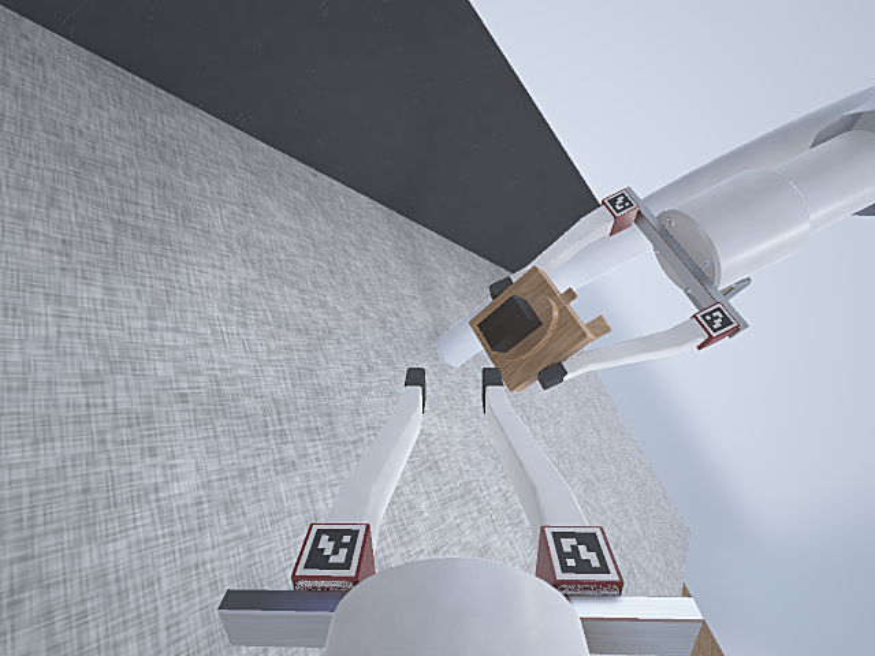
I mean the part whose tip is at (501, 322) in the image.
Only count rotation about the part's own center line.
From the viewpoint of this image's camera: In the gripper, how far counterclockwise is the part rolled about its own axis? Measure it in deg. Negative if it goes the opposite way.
4
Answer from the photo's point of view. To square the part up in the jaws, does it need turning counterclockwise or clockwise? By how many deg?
Clockwise, 4°
